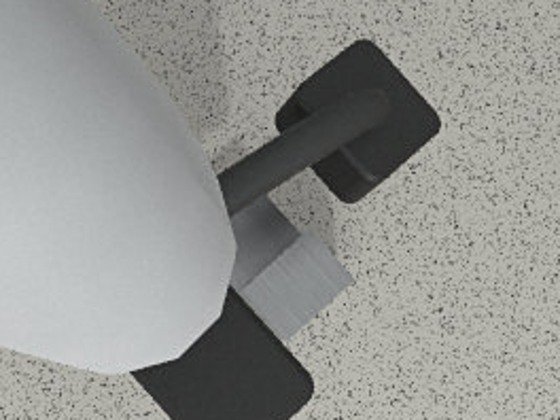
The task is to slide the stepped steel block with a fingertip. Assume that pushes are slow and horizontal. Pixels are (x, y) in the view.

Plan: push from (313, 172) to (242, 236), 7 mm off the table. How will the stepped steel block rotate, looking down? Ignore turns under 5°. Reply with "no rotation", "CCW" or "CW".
CCW
